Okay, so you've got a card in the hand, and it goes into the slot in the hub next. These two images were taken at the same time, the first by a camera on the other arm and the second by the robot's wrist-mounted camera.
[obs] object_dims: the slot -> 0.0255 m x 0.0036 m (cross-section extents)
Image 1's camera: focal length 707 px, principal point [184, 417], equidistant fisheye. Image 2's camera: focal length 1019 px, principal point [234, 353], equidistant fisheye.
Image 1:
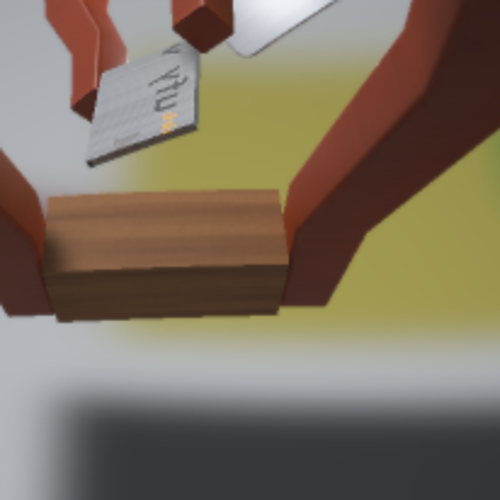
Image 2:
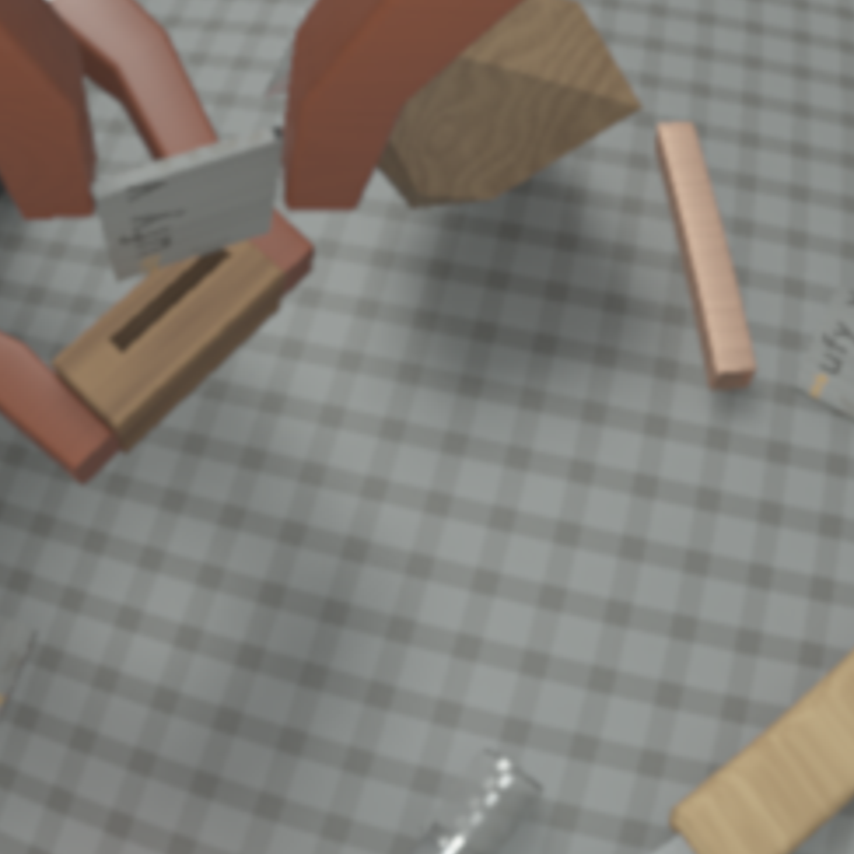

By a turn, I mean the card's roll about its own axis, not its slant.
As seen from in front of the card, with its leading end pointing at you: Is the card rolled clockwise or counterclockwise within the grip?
clockwise
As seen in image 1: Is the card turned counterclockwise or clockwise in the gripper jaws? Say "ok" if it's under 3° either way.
clockwise
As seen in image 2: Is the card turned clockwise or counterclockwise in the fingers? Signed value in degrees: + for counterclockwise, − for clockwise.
17.3
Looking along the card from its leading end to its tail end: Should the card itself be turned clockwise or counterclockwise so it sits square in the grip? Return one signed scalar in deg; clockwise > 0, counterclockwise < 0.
-17.3
